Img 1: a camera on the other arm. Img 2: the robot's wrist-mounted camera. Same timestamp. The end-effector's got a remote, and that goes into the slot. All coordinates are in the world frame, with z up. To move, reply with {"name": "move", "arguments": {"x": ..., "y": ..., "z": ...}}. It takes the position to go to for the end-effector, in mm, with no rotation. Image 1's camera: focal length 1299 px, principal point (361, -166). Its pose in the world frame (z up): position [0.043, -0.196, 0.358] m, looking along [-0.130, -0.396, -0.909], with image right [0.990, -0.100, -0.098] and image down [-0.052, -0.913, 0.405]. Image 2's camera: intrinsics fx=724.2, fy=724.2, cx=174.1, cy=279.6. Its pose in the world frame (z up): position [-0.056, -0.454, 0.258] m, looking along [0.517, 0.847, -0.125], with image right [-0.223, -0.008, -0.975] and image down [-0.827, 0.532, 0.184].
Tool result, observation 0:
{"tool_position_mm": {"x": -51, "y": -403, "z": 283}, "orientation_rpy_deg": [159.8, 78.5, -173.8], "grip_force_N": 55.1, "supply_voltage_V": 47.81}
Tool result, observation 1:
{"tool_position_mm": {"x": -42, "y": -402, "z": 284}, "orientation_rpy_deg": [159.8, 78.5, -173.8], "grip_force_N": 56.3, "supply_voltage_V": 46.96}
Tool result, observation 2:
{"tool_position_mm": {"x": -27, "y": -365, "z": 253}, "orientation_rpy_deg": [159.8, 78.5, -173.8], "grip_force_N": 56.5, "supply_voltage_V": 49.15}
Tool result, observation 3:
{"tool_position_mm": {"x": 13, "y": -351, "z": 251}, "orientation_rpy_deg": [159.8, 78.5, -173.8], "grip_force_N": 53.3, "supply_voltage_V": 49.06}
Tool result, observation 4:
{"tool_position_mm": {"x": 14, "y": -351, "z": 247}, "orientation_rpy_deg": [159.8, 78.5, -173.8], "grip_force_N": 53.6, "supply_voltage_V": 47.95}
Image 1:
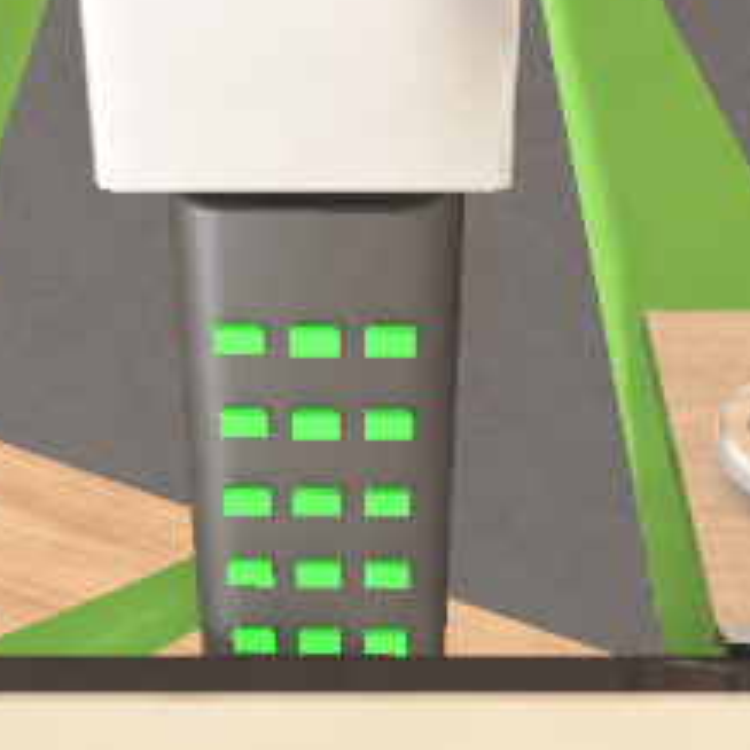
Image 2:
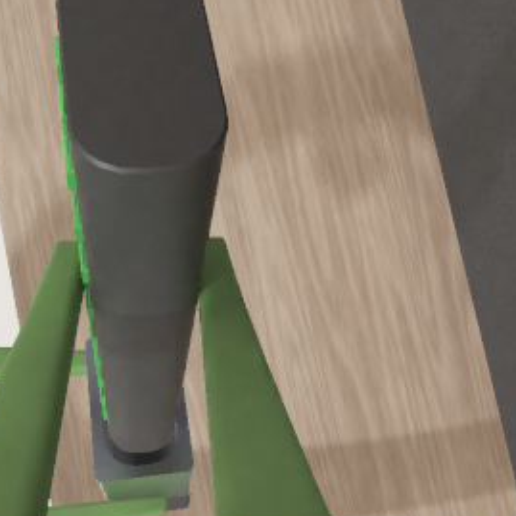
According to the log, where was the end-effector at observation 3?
{"x": 13, "y": -351, "z": 251}
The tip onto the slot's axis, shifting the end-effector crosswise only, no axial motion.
{"name": "move", "arguments": {"x": 13, "y": -351, "z": 248}}
